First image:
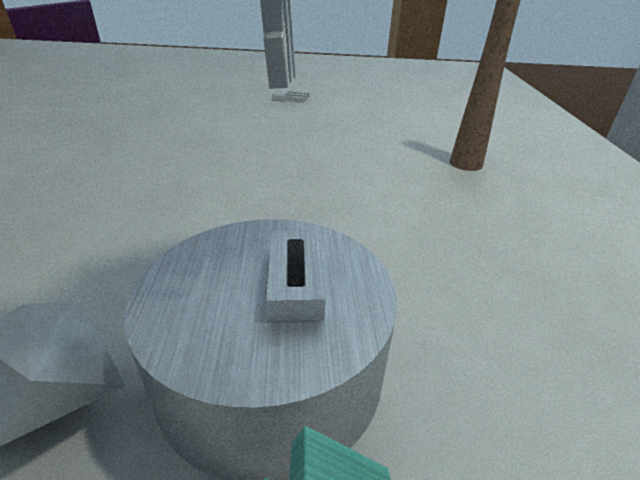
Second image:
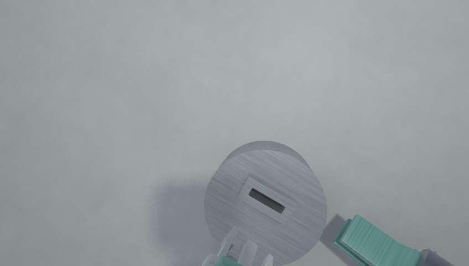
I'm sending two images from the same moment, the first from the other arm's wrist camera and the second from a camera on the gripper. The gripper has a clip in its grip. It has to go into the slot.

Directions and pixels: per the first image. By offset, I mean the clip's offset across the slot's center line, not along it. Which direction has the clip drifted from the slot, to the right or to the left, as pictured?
It has drifted to the left.

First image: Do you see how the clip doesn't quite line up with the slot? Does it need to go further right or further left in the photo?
It needs to go further right.

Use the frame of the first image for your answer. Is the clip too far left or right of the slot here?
left

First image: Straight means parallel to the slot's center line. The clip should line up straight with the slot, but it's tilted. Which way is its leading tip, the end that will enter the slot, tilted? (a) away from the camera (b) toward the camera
b

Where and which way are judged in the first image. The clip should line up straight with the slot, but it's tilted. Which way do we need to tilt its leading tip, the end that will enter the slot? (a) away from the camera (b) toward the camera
a

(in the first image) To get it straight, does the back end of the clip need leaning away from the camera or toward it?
Toward the camera

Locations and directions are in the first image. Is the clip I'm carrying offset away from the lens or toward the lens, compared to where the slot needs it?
It's offset away from the lens.

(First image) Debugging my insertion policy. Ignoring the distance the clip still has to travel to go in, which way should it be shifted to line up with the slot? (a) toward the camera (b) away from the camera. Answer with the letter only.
a

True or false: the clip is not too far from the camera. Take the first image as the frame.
False

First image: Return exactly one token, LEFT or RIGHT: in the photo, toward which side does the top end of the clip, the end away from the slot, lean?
LEFT

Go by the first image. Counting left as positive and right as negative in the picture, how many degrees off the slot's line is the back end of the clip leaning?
4°
